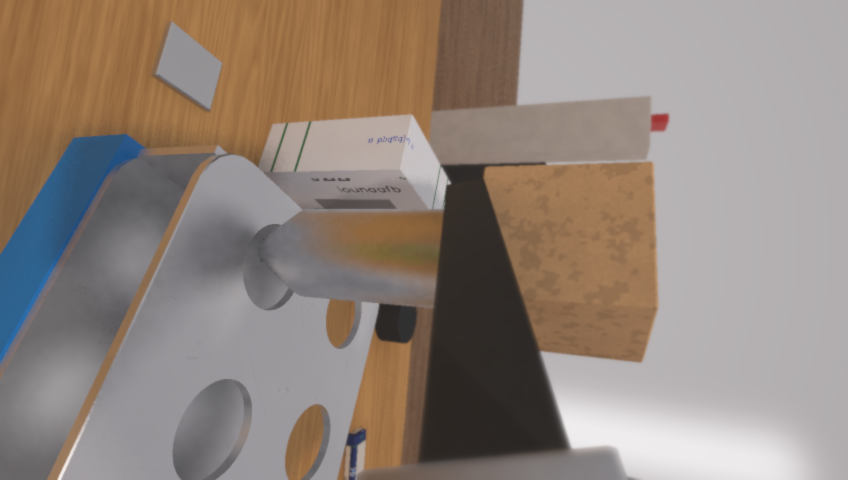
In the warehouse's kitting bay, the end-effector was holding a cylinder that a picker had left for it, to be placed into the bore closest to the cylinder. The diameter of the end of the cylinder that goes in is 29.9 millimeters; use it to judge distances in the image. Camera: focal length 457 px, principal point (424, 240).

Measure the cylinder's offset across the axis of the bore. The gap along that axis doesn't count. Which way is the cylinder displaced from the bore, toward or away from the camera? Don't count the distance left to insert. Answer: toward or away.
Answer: toward
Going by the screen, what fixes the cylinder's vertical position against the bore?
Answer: Bring it lower
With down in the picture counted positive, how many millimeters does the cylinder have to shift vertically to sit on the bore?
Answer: 6 mm
